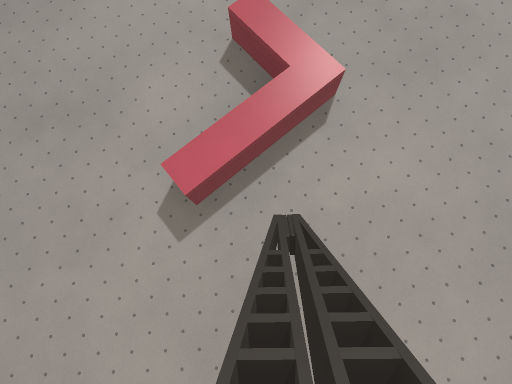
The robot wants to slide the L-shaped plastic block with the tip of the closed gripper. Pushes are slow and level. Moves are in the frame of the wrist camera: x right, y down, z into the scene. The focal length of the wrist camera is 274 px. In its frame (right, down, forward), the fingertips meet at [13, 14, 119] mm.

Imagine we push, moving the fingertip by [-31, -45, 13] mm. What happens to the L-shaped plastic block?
It slides, and turns clockwise by about 20° (seen from above).
